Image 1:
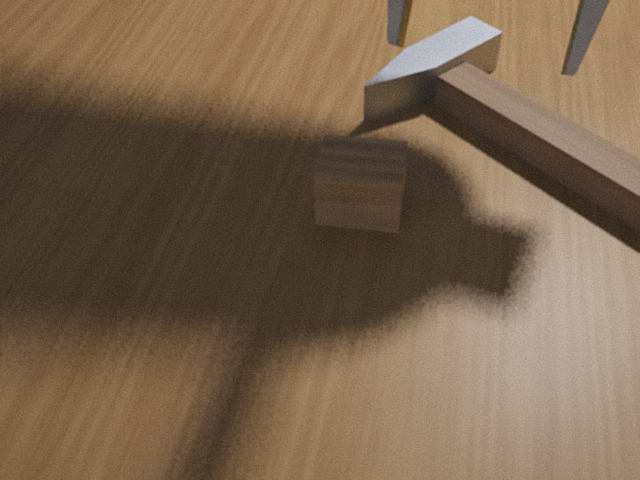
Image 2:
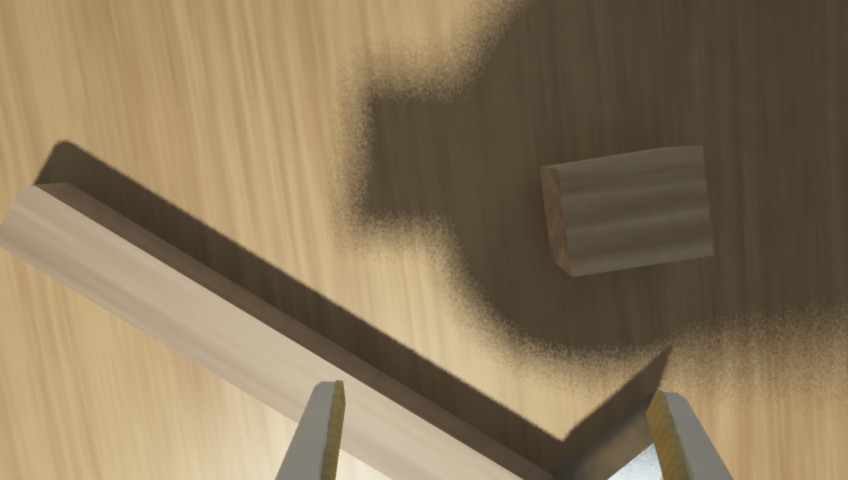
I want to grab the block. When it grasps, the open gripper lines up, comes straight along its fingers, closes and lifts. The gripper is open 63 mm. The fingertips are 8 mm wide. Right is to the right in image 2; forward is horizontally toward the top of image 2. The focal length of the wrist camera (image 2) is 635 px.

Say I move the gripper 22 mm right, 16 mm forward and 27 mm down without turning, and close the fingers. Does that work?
No
